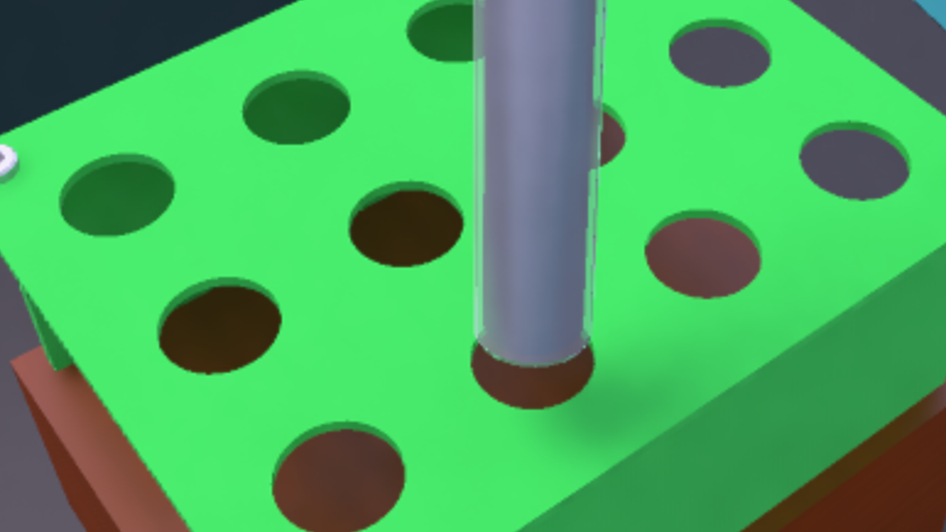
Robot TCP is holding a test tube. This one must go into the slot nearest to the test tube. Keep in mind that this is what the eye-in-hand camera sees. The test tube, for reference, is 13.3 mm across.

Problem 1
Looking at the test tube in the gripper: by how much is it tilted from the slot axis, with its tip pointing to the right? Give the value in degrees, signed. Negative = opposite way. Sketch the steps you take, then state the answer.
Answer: Tip at [533, 336]
30 mm back along its center line: [538, 94]
If it were straight, that would be at [531, 148]
The difference has a component of 8.2 px to the right
At about 9.92 px/mm, that's 8.2 / 9.92 = 0.8 mm
Its rear end leans asin(0.8 / 30) = 2° that way, so its tip points to the left
Answer: -2
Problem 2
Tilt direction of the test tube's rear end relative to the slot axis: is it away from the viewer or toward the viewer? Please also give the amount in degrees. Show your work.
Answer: If it were straight, the test tube would be seen about 38° from end-on
It's seen about 56° from end-on
Its rear end leans 56 - 38 = 18° away from the viewer, so its tip points toward the viewer
Answer: 18° away
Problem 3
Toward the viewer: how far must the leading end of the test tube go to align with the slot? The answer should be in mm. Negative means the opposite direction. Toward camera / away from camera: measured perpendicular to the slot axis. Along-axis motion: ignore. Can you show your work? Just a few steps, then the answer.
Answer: Tip at [533, 336], slot at [532, 357]
Gap along the axis ≈ 11.4 mm
Pushed straight in, it lands at [533, 395]
Its miss has a component of 38.0 px toward the viewer
Scale that way ≈ 6.85 px/mm
Offset = 38.0 / 6.85 = 5.5 mm
Answer: -5.5
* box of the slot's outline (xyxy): [470, 308, 595, 409]
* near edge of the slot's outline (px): [533, 409]
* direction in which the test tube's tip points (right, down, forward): [-0.03, 0.88, 0.47]
